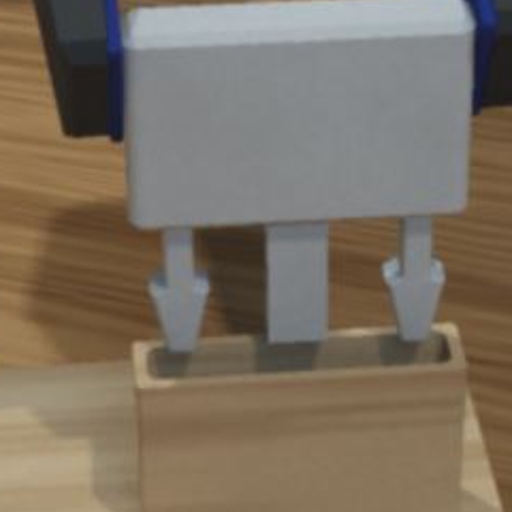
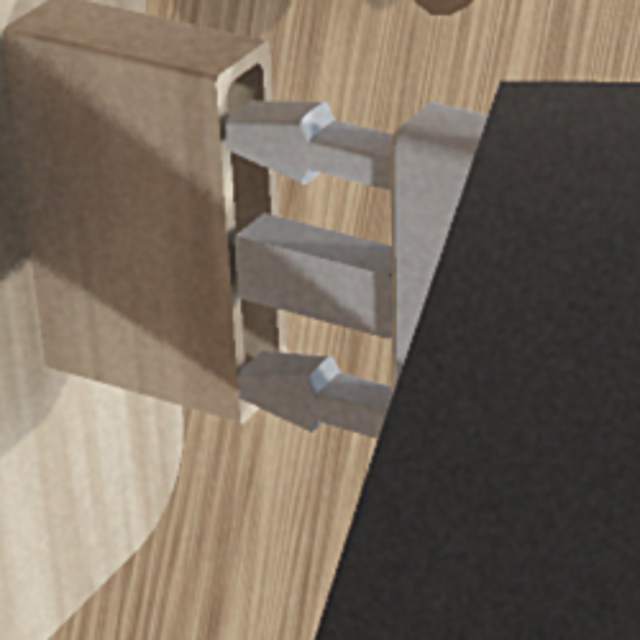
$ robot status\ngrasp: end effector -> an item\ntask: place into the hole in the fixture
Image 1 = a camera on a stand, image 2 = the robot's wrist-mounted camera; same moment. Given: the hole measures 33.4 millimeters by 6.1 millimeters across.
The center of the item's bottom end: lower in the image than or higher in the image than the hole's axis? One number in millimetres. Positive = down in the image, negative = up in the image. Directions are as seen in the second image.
1.6
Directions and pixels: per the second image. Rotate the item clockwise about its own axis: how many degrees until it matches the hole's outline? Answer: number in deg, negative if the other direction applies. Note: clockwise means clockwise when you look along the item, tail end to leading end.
-1.5
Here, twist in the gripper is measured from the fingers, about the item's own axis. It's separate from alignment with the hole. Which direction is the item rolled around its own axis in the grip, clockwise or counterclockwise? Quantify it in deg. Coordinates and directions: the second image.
2.9 degrees clockwise
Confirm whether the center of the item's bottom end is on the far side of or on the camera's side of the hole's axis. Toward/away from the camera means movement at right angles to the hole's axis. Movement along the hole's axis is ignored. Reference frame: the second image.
Camera's side
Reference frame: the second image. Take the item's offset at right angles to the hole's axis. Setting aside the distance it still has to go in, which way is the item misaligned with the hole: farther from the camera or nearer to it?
Nearer
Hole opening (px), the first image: (298, 355)
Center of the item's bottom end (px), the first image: (296, 333)
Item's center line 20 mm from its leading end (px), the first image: (296, 178)
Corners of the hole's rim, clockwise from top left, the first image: (145, 348), (445, 330), (453, 362), (148, 380)
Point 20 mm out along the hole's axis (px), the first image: (298, 200)
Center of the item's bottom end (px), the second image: (246, 254)
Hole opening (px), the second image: (254, 238)
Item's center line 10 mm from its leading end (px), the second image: (344, 280)
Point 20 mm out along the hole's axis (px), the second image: (452, 289)
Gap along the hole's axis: 0.9 mm
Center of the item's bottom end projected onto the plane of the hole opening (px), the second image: (237, 252)
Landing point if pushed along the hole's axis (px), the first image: (296, 340)
